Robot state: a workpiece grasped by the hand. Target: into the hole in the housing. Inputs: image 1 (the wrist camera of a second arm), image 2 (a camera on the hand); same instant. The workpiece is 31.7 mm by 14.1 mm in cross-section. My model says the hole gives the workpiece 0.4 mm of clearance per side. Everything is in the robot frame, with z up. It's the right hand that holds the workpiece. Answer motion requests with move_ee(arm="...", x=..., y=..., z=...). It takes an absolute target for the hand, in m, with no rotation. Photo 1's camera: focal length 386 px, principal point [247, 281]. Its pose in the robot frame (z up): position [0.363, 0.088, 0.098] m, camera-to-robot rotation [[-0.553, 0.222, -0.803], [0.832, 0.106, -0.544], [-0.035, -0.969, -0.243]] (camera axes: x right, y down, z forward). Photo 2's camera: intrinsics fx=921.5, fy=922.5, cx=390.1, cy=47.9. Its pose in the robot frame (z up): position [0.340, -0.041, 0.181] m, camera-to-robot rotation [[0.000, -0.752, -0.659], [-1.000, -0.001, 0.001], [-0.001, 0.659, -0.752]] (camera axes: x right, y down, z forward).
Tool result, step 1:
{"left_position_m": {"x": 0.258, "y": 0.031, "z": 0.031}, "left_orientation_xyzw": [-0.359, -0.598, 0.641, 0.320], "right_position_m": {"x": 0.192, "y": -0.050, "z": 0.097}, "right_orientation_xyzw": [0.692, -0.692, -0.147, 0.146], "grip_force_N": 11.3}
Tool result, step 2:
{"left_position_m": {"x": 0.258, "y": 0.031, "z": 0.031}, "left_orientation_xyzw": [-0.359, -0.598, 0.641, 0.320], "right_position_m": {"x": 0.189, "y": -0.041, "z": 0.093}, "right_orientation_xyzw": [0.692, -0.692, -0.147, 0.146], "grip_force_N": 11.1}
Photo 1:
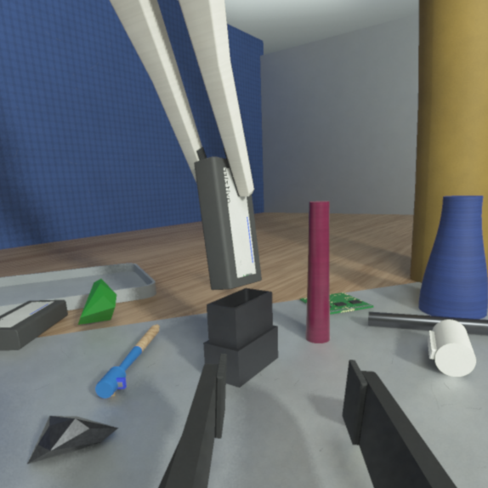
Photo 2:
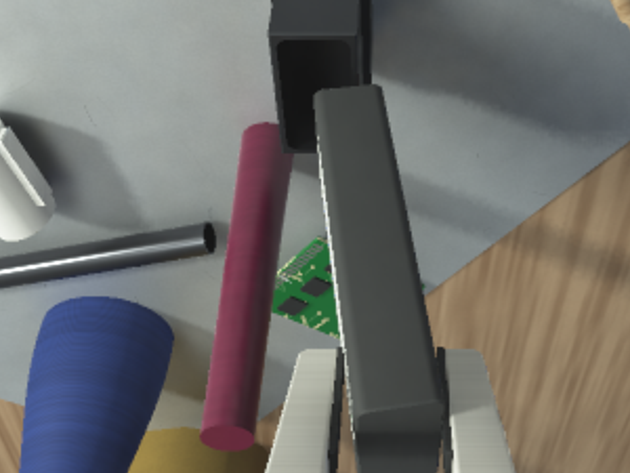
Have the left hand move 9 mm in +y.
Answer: move_ee(arm="left", x=0.258, y=0.040, z=0.031)
